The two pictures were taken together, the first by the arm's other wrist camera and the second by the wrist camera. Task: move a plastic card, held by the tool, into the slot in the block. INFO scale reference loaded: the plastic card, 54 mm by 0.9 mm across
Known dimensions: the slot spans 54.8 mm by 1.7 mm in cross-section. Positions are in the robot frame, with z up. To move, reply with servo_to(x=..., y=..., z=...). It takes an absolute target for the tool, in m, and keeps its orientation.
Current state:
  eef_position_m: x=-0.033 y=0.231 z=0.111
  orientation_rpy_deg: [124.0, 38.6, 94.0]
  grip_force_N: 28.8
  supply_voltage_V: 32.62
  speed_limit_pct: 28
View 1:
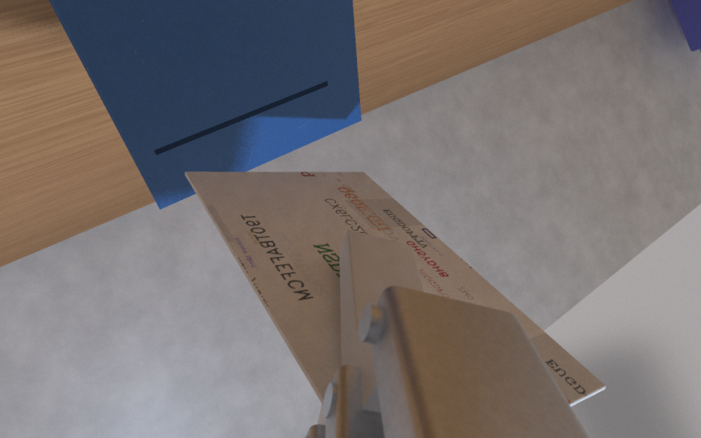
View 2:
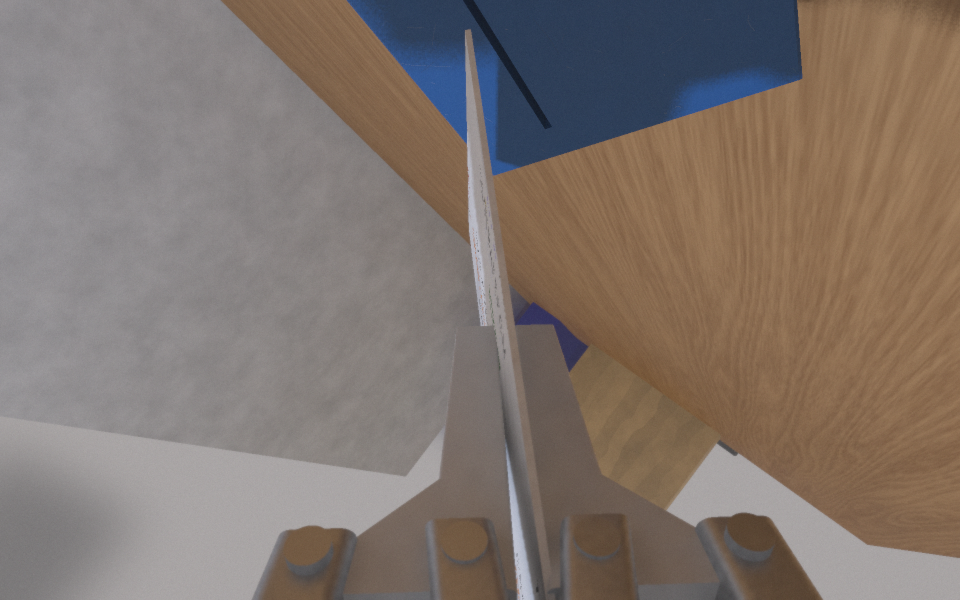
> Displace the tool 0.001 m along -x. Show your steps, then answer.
Now at x=-0.033 y=0.231 z=0.111
Move by x=-0.001 y=0.000 z=0.000
x: -0.033 - 0.001 = -0.034
y: 0.231 + 0.000 = 0.231
z: 0.111 + 0.000 = 0.111
=> servo_to(x=-0.034, y=0.231, z=0.111)

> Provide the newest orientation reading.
[124.0, 38.6, 94.0]
